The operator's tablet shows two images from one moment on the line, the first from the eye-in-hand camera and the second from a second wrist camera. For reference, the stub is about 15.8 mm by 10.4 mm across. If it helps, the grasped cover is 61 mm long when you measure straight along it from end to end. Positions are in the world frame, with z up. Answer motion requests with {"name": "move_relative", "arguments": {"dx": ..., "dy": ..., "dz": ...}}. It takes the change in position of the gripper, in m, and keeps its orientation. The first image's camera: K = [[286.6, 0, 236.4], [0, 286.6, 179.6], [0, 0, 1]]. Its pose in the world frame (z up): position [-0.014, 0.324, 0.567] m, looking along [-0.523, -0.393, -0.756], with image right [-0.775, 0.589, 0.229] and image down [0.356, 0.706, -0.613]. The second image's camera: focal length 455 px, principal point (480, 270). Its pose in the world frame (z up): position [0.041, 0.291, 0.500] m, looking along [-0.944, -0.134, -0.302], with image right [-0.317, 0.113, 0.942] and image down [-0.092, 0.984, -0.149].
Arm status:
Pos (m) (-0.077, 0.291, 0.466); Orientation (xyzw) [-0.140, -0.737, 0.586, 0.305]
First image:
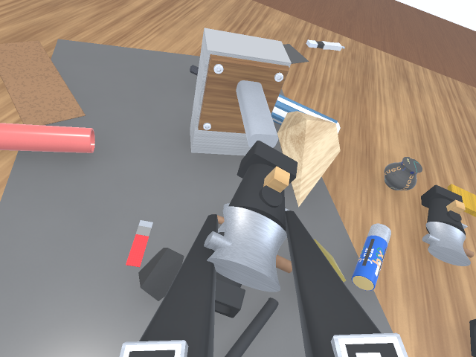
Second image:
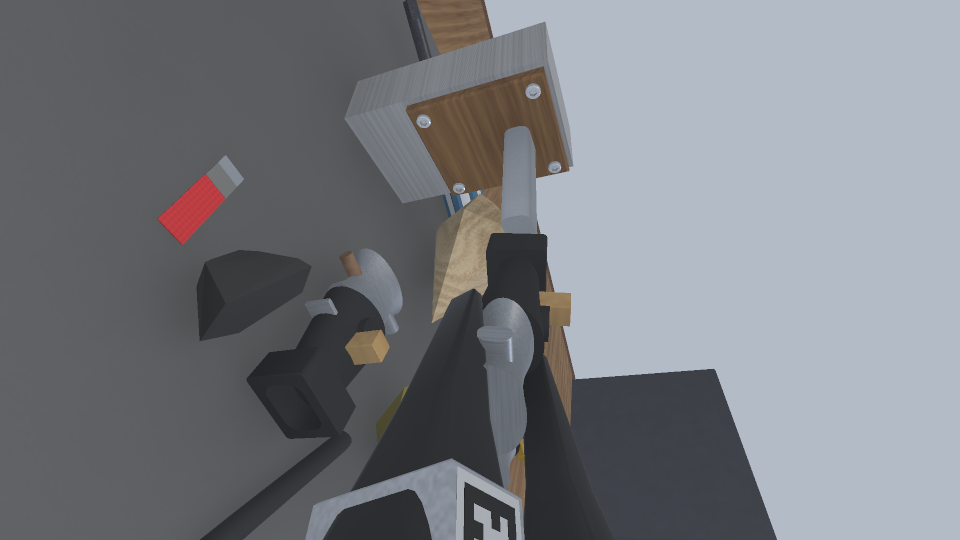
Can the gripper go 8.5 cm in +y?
{"name": "move_relative", "arguments": {"dx": 0.000, "dy": 0.085, "dz": 0.000}}
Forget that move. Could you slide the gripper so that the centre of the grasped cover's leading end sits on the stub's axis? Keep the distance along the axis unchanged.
{"name": "move_relative", "arguments": {"dx": 0.000, "dy": 0.000, "dz": 0.000}}
